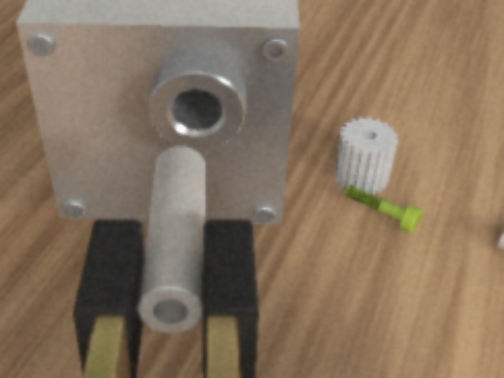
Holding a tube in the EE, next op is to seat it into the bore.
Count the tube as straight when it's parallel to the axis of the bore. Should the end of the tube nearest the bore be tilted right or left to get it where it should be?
right
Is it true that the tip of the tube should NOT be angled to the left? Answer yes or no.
yes
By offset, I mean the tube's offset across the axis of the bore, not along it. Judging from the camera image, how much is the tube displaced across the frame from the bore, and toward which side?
2.4 mm toward the left
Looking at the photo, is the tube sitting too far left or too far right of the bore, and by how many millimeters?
Too far left, 2.4 mm
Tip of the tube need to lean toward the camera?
Yes
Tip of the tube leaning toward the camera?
No
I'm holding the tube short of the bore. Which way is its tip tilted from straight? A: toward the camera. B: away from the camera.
B
